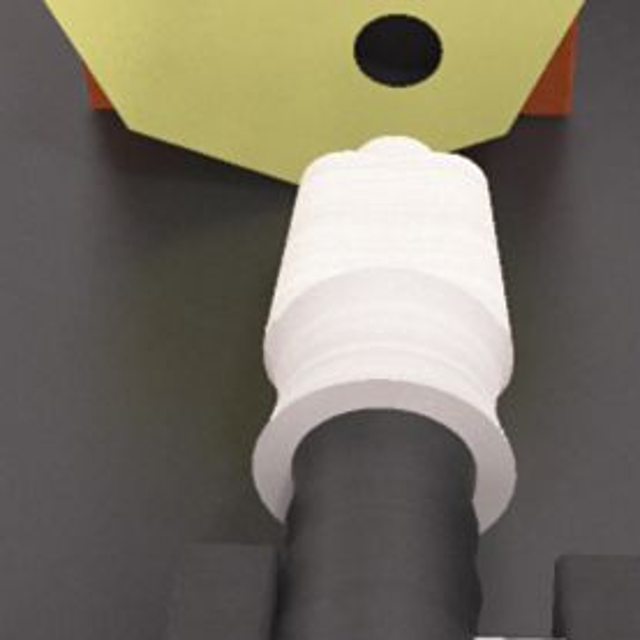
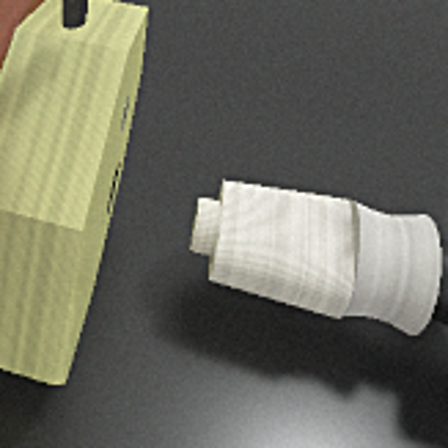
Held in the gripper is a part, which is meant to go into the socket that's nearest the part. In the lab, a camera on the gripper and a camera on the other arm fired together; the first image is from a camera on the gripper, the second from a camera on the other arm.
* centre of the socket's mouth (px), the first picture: x=397, y=51
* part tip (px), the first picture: x=394, y=173
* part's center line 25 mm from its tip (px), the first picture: x=390, y=288
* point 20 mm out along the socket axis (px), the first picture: x=395, y=127
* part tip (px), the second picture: x=194, y=223
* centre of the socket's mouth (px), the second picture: x=113, y=188
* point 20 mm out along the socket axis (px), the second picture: x=187, y=207
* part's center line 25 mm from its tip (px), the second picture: x=291, y=245
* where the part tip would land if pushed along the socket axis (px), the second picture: x=111, y=202
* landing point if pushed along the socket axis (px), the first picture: x=398, y=82
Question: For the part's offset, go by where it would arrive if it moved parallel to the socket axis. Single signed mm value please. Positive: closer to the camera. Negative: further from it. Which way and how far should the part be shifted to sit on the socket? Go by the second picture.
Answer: 5
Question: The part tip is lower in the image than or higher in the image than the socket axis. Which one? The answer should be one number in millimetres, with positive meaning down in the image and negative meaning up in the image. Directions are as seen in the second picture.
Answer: 4
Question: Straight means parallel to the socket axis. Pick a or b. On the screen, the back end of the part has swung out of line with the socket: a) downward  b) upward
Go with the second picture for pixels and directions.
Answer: b
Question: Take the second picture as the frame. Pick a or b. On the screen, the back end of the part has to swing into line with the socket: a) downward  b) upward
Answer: a
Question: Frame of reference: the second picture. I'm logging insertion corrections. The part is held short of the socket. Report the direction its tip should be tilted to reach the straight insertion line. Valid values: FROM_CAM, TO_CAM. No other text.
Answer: TO_CAM
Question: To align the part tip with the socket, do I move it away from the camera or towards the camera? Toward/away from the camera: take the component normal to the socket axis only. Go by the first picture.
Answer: towards
